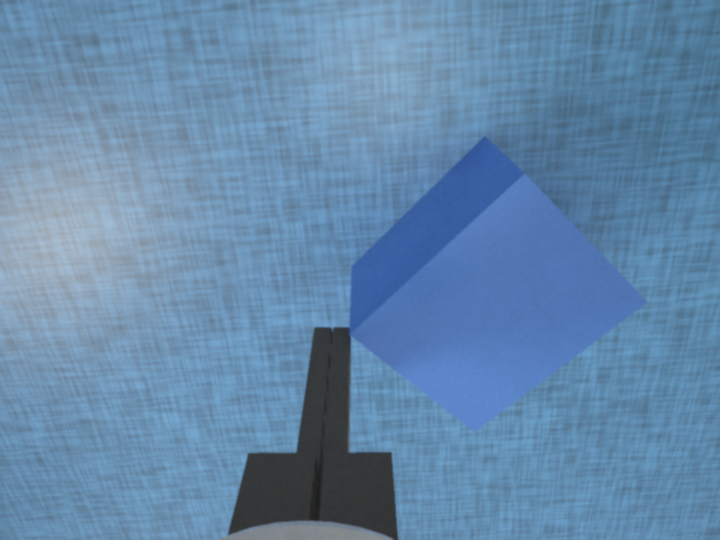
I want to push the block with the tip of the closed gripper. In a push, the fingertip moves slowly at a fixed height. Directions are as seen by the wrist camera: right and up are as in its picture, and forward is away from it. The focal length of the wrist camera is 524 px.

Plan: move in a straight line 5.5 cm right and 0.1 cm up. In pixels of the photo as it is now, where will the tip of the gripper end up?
(483, 343)

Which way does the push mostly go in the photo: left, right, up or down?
right

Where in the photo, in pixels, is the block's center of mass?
(479, 281)

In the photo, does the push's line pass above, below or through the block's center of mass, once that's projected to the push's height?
Below it

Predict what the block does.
It slides, and turns counterclockwise by about 15° (seen from above).

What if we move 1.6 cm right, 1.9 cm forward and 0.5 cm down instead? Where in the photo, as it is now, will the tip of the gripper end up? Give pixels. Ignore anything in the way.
(374, 352)

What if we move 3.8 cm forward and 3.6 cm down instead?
(337, 416)

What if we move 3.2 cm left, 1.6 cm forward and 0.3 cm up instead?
(255, 332)

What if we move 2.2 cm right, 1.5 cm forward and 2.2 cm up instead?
(391, 285)
